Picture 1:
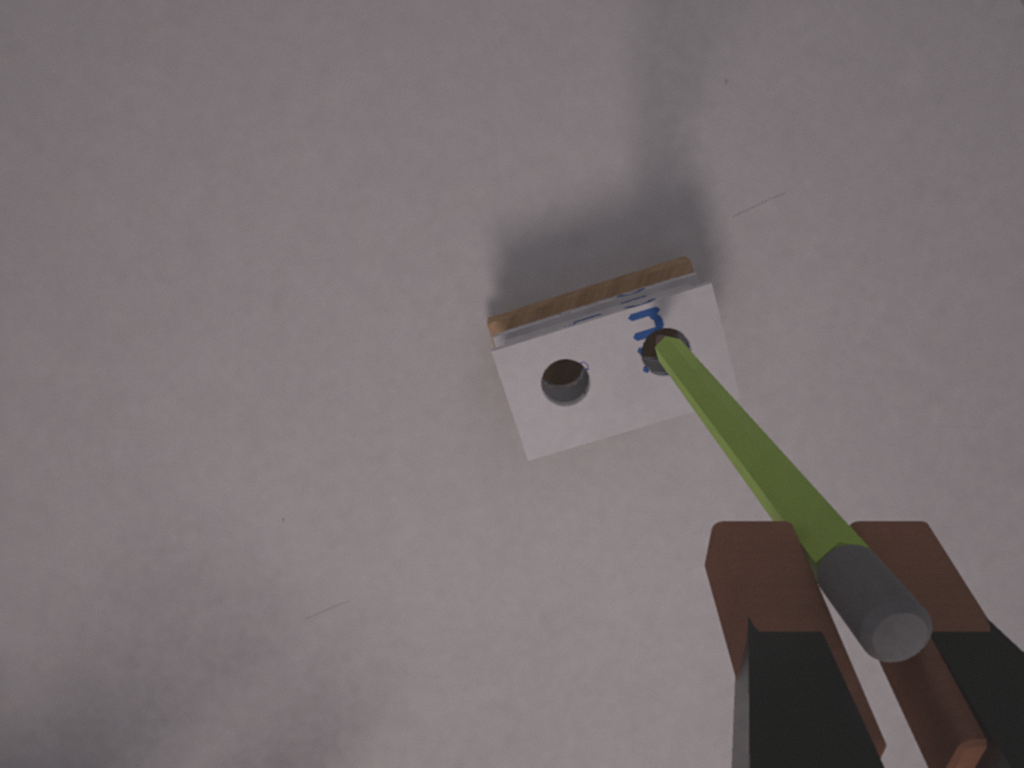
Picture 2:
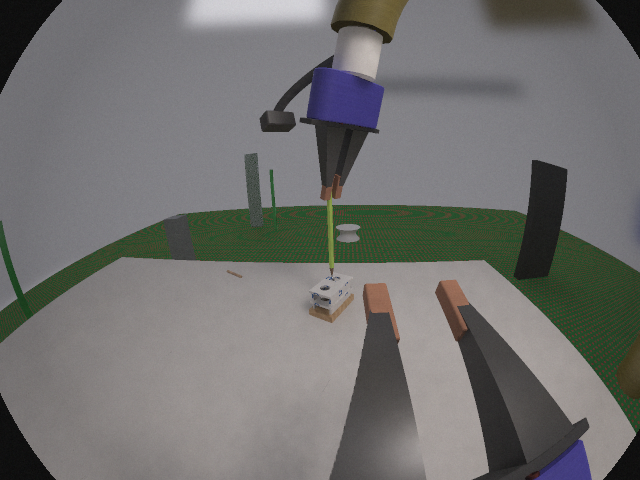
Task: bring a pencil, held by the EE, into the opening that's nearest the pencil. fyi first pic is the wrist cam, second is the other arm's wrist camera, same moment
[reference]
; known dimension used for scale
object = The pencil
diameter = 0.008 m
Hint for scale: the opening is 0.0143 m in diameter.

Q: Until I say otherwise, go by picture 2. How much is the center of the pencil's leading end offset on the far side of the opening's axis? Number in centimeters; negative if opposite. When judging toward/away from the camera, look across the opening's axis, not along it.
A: 0.20
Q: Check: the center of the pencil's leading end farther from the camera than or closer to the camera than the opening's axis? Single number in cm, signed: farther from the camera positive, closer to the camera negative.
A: 0.20
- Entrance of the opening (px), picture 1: [666, 352]
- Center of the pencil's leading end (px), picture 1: [657, 335]
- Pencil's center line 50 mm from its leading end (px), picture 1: [698, 386]
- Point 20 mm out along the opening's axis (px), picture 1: [680, 370]
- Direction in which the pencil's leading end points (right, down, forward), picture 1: [0.00, -0.28, 0.96]
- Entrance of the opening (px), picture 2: [335, 278]
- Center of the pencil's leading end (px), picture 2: [332, 277]
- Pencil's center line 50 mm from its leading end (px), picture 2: [331, 246]
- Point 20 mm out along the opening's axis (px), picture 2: [335, 266]
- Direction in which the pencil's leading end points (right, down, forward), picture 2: [0.03, 0.94, 0.34]
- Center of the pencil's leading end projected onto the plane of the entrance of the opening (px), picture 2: [332, 278]
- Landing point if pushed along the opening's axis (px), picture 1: [656, 334]
